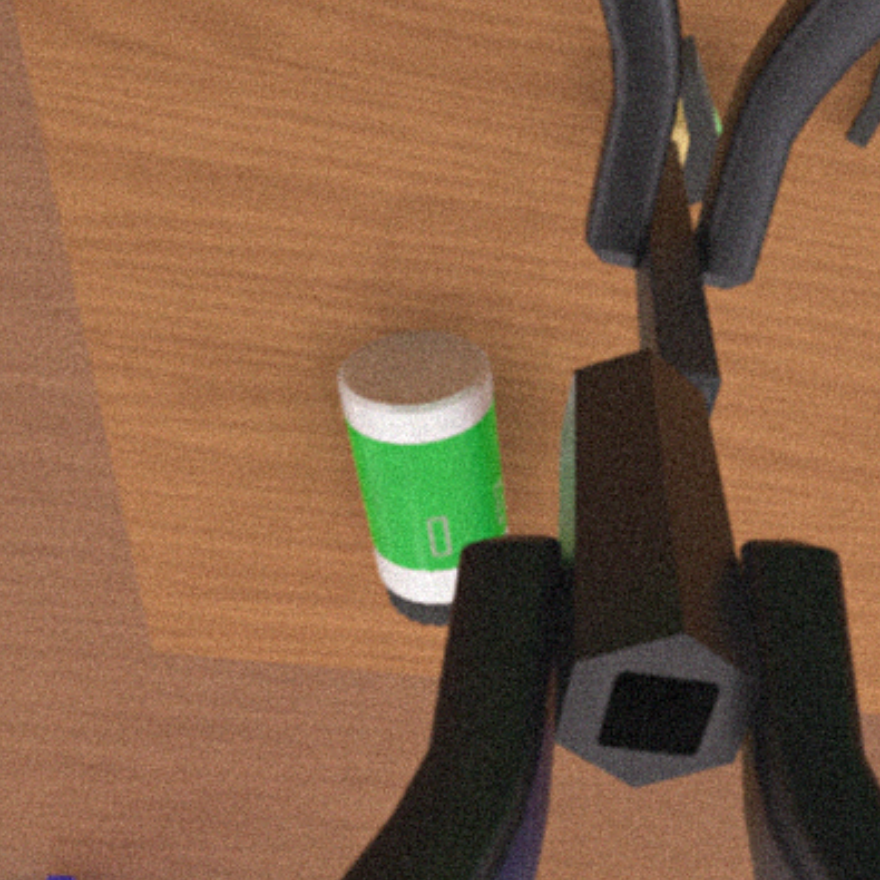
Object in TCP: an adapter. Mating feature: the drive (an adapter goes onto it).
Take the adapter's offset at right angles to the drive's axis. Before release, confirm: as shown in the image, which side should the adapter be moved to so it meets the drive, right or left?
Right
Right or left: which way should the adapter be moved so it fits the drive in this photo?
right
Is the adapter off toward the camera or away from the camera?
toward the camera
